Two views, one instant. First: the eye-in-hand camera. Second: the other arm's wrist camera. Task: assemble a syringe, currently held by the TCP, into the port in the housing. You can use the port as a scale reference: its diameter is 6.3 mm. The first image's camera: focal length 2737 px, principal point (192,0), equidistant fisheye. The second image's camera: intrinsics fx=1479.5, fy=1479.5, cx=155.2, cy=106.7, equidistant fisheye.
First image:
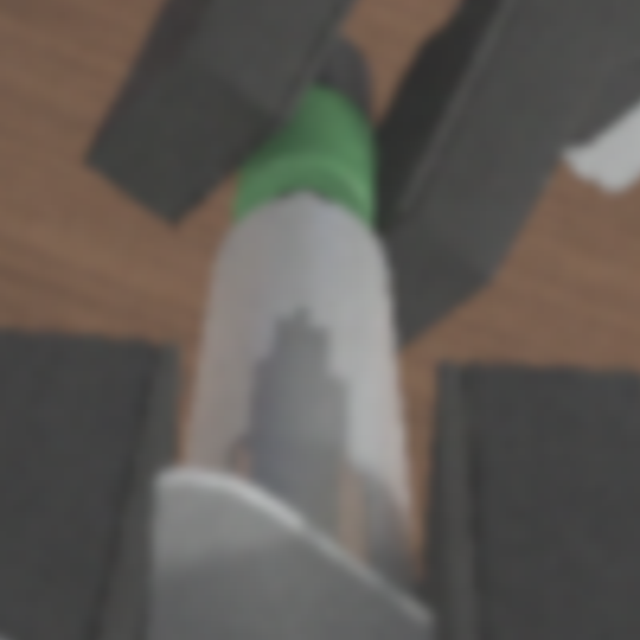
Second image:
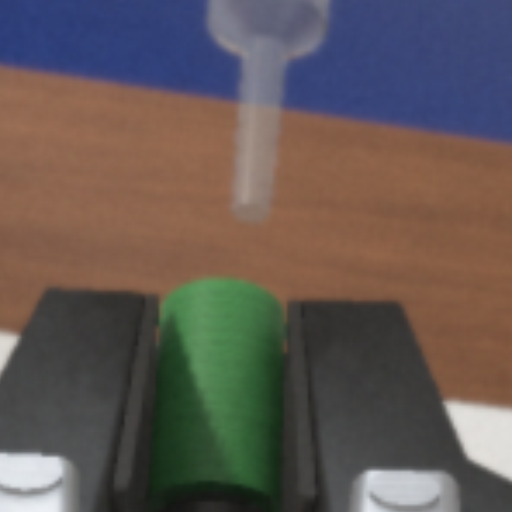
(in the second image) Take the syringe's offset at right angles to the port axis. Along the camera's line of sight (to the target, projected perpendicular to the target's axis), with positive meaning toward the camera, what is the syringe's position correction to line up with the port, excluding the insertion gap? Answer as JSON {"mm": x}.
{"mm": -3.2}

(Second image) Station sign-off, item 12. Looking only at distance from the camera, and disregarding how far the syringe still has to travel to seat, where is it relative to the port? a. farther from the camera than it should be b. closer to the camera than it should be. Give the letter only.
b

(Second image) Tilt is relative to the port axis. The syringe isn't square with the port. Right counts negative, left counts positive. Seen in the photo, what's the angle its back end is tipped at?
-3°

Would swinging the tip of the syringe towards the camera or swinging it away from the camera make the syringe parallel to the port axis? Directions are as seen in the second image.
towards

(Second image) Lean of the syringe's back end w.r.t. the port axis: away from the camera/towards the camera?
towards
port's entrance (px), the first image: (302,223)
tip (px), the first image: (302,213)
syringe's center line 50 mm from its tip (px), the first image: (297,395)
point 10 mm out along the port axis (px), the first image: (298,266)
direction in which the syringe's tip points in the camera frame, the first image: [0.05, -0.14, 0.99]
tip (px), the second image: (250,213)
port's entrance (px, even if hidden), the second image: (222,310)
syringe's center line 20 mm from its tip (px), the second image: (265,40)
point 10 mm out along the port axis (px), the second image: (226,221)
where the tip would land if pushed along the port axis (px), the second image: (248,291)
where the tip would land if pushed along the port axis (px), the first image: (305,178)

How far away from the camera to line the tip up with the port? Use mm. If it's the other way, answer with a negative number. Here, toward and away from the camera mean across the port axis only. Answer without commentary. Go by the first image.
3.9

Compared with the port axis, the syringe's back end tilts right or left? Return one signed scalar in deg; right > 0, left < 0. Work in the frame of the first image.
1

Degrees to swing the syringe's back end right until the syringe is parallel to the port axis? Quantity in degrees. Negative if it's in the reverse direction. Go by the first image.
-1
